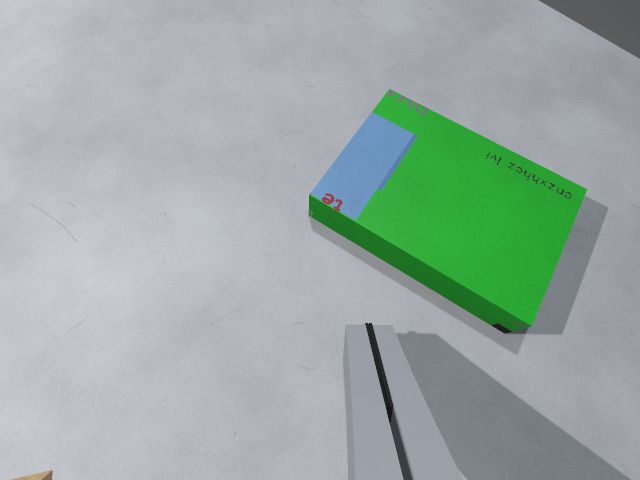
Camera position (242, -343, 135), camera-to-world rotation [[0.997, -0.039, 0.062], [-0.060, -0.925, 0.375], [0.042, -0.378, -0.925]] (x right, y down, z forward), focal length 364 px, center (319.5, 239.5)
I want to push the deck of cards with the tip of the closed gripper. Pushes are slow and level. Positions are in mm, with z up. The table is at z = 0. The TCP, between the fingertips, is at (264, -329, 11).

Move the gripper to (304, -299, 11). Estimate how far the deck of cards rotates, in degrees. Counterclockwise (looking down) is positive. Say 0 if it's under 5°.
22
